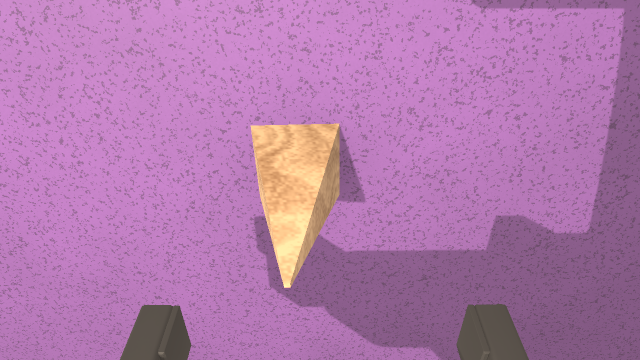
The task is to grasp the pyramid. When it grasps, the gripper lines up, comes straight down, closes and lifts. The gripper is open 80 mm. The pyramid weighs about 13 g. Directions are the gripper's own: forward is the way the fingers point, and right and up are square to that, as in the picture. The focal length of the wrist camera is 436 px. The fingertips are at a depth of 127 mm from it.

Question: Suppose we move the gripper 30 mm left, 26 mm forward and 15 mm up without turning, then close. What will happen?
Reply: It's held firmly, and lifts cleanly.
